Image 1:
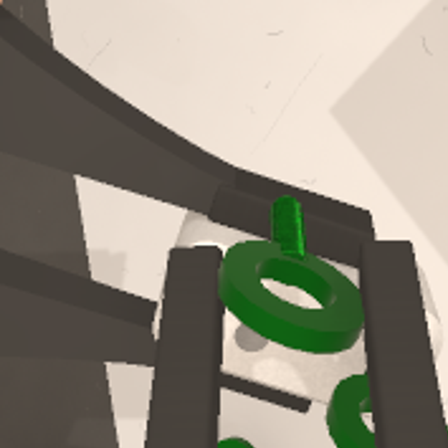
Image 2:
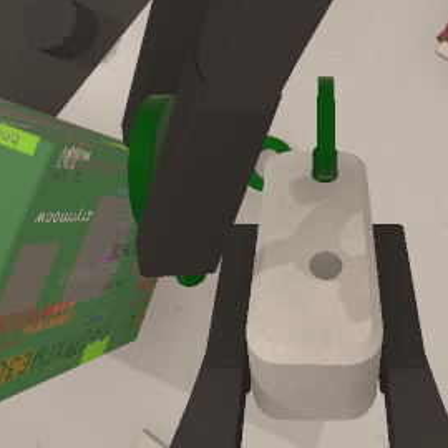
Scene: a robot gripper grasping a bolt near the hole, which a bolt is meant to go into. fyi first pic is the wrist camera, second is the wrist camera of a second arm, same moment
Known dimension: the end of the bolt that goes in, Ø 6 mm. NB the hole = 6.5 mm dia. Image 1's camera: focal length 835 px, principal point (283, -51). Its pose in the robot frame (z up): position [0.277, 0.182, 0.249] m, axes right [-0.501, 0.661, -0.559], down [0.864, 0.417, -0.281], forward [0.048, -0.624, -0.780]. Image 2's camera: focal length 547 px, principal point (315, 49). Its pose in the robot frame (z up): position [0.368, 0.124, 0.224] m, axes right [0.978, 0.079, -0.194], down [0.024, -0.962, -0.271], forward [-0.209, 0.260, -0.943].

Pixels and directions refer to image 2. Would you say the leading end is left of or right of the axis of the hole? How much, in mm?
Left, 25.6 mm
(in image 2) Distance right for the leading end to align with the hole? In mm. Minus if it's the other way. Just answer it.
25.6
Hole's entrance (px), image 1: (252, 336)
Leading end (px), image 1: (286, 211)
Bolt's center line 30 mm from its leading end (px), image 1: (291, 299)
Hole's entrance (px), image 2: (325, 265)
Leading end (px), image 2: (192, 274)
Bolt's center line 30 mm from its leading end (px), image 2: (162, 156)
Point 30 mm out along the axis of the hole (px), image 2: (327, 148)
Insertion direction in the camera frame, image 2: [0.00, 0.85, 0.52]
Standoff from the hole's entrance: 0.3 mm
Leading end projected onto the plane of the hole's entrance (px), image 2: (192, 275)
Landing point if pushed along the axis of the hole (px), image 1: (286, 210)
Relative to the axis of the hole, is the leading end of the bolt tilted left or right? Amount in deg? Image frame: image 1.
Left, 1°
